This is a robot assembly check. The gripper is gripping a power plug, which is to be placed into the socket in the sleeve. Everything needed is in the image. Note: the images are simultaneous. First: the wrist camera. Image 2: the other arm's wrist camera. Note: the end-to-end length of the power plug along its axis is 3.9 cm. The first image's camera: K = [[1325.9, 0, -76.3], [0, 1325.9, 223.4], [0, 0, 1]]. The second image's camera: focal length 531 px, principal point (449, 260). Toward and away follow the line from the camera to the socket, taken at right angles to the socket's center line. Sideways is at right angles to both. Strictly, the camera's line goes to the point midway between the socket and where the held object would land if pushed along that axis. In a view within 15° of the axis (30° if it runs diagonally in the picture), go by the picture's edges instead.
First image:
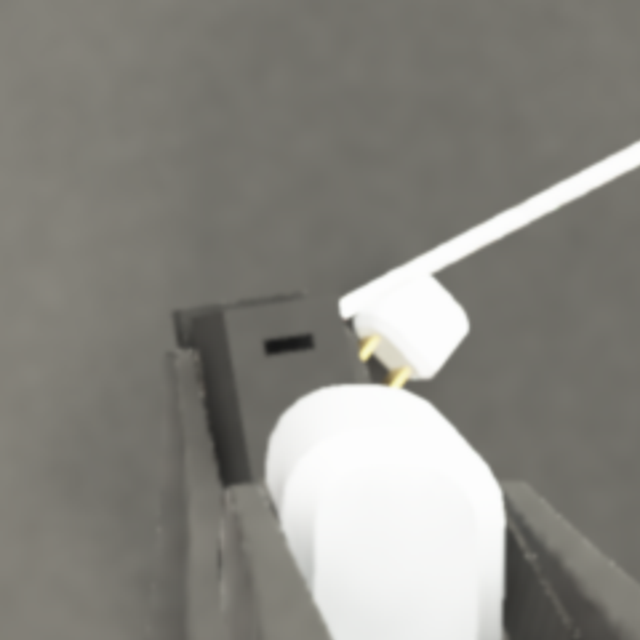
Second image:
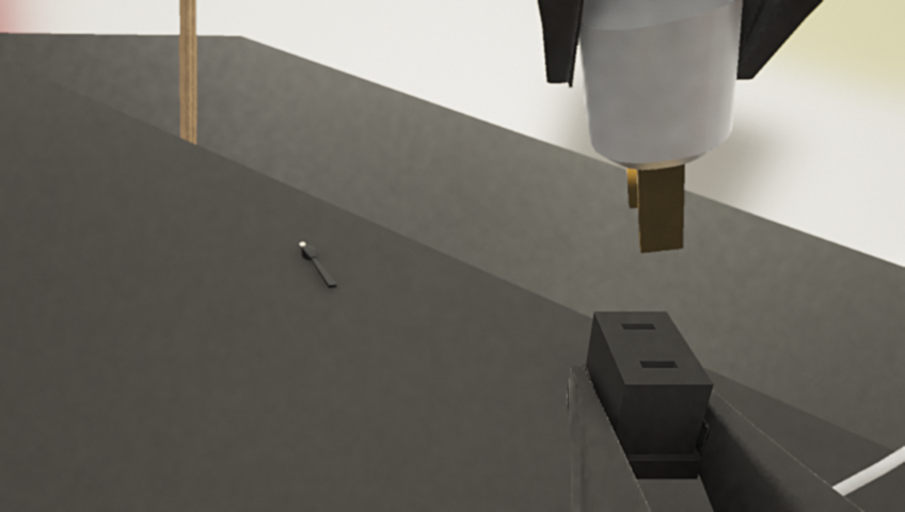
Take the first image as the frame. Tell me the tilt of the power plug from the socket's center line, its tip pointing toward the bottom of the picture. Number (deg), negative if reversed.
-13
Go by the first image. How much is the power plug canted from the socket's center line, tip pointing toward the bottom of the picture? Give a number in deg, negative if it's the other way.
-13
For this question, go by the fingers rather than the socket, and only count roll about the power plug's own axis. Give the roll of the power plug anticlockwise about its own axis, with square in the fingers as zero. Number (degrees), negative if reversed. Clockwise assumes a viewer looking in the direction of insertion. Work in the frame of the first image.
0
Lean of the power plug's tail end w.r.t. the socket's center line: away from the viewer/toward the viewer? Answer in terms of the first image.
toward
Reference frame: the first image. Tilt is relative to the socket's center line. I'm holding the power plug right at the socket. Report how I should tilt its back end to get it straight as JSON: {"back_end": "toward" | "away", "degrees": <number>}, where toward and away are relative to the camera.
{"back_end": "away", "degrees": 12}
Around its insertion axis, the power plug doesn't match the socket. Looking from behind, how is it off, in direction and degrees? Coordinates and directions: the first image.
Clockwise by 8°
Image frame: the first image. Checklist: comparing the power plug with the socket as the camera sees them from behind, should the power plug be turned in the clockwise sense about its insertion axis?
No
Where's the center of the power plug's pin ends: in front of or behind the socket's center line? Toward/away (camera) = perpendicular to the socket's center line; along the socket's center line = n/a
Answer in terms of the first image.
in front
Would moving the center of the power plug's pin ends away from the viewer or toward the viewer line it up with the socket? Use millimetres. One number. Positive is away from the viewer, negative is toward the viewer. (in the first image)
4.8
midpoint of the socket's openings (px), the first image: (297, 390)
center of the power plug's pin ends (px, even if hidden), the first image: (336, 462)
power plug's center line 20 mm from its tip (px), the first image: (361, 515)
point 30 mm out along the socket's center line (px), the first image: (381, 391)
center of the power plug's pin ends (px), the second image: (653, 226)
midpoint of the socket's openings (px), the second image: (648, 344)
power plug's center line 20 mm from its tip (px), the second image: (651, 116)
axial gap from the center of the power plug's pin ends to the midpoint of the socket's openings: 29.9 mm
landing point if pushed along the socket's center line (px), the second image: (626, 366)
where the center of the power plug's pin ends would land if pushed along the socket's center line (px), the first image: (259, 449)
